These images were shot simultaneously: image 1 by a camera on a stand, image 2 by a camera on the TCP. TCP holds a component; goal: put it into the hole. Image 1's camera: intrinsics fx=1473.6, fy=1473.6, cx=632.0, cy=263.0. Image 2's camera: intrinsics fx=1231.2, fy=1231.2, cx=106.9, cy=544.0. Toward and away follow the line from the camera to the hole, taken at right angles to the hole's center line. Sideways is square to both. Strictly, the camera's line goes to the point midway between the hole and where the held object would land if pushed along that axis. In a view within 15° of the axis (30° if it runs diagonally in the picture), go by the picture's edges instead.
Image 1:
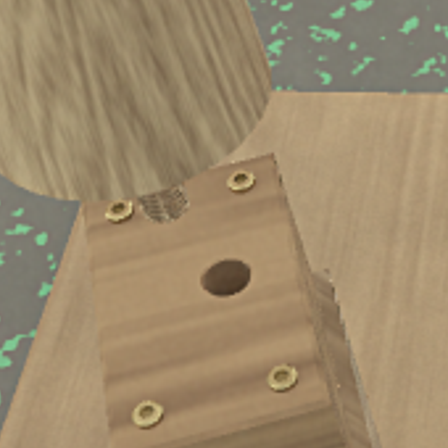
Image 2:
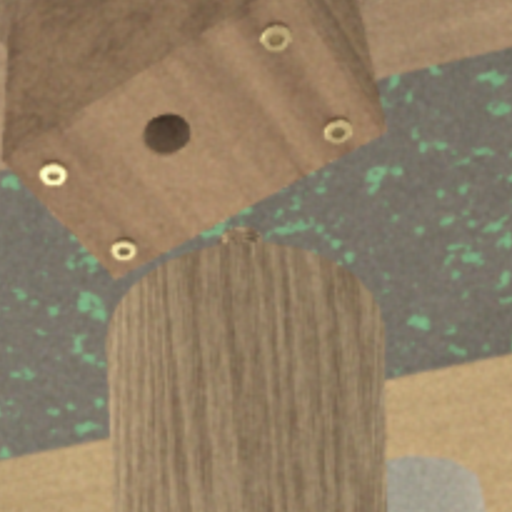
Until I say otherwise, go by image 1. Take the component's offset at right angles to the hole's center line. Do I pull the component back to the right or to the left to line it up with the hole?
right
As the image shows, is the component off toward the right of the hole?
No
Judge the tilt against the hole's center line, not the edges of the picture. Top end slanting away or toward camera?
away
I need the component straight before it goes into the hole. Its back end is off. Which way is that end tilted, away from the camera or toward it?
Away from the camera.
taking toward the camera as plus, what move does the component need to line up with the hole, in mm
-7.9 mm
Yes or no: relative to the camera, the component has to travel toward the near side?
No
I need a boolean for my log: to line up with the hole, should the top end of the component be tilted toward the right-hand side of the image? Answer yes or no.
no
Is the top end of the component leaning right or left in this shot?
Right.
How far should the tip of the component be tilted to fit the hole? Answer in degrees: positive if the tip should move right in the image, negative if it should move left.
+2°
